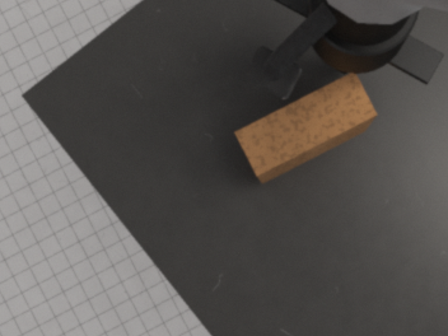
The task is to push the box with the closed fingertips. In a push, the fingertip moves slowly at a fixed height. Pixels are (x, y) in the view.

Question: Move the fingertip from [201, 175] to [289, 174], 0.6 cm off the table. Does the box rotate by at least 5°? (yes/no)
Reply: yes

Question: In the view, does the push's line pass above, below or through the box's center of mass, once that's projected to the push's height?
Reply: Below it

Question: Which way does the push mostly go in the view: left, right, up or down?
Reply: right
